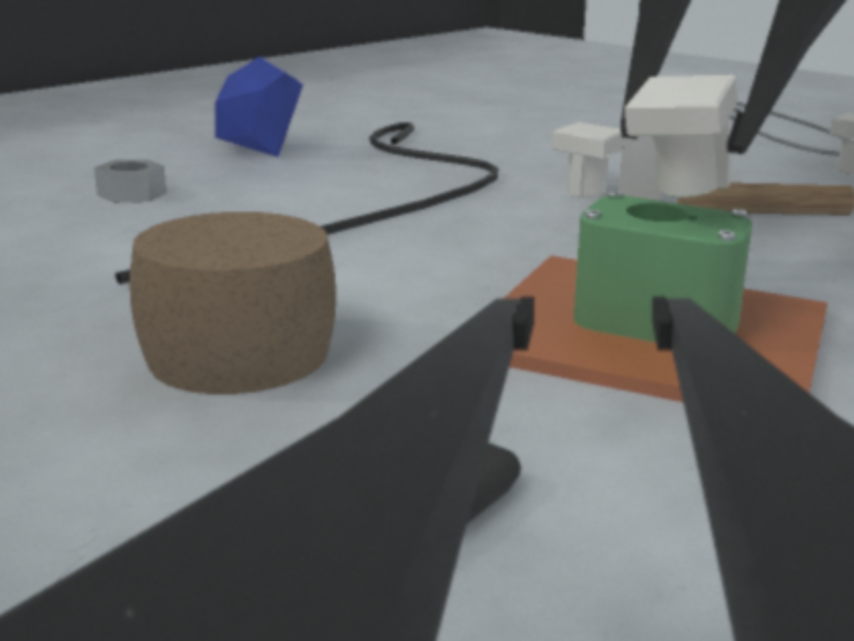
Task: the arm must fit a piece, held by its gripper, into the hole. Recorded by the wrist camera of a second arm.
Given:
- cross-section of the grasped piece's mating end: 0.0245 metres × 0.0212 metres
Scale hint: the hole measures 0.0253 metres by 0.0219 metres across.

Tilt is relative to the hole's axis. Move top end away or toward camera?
away
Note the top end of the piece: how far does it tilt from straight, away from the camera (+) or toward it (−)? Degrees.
-8°
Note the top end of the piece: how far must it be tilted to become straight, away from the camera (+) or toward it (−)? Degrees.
8°
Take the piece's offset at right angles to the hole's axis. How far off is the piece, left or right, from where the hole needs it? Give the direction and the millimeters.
10.0 mm right
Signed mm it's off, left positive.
-10.0 mm
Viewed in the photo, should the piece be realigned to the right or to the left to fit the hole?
Left
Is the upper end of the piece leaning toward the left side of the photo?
Yes
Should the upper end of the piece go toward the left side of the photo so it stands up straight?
No
